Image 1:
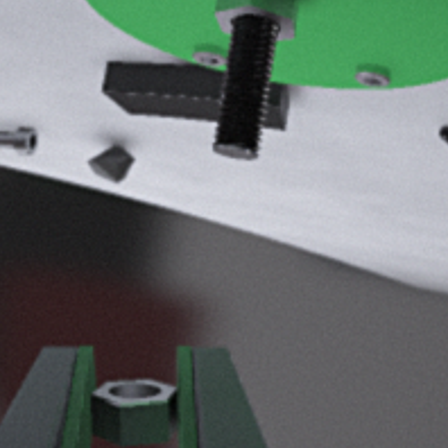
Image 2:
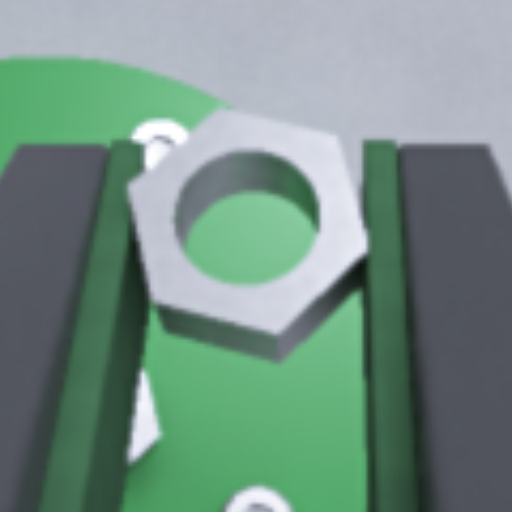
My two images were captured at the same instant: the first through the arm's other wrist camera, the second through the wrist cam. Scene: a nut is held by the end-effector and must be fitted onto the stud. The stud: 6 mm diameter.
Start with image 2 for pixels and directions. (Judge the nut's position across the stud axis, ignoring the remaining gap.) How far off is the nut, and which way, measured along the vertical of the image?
1 mm toward the bottom
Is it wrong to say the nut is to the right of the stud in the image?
No
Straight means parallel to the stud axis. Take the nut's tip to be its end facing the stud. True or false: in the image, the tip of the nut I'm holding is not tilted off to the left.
True
